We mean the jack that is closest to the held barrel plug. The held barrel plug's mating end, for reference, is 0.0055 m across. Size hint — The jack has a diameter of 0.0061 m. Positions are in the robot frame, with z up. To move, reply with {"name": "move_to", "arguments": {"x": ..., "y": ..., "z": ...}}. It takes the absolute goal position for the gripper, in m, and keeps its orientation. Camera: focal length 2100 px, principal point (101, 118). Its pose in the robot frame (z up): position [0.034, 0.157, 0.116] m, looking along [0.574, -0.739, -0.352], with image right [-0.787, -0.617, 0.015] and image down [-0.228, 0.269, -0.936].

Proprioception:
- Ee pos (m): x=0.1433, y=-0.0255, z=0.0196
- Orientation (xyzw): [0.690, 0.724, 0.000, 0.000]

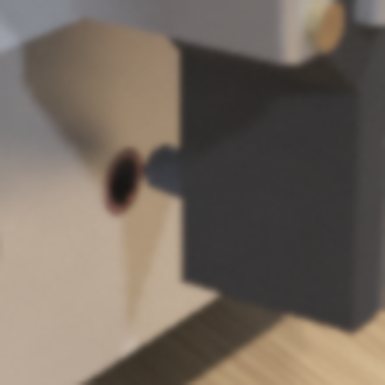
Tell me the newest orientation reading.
[0.690, 0.724, 0.000, 0.000]
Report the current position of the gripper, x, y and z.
x=0.1433, y=-0.0255, z=0.0196
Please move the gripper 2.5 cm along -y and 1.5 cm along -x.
{"name": "move_to", "arguments": {"x": 0.1283, "y": -0.0505, "z": 0.0196}}
